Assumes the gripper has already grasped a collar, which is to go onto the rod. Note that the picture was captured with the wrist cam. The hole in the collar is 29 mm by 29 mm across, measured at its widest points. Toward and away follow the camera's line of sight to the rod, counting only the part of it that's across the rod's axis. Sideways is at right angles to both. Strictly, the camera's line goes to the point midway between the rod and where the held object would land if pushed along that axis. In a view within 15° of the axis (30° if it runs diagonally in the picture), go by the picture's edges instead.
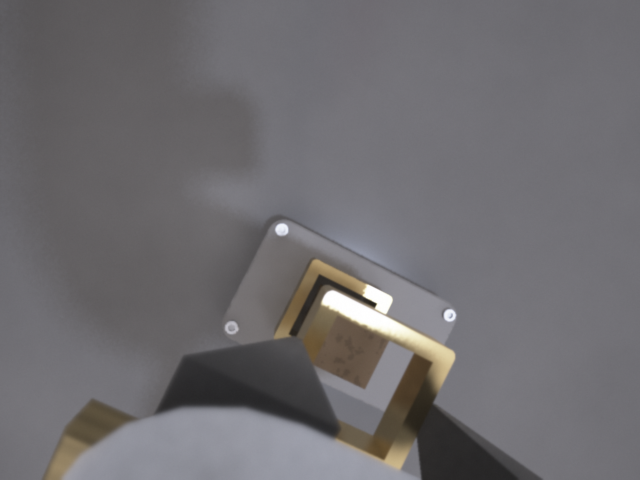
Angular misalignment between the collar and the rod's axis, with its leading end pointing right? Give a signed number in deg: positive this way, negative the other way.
-0.1

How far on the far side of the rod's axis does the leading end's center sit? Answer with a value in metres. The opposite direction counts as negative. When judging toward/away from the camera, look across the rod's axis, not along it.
0.0023

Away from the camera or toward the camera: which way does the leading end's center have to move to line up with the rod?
toward
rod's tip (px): (351, 348)
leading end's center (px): (352, 371)
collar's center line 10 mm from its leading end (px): (359, 384)
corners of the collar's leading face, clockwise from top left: (323, 282), (438, 340), (380, 457), (262, 403)
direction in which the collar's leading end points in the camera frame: [-0.10, -0.02, 1.00]
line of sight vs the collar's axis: 23.0°
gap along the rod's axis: 0.0096 m
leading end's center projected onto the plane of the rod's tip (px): (346, 360)
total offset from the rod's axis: 0.0039 m
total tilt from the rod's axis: 0.1°
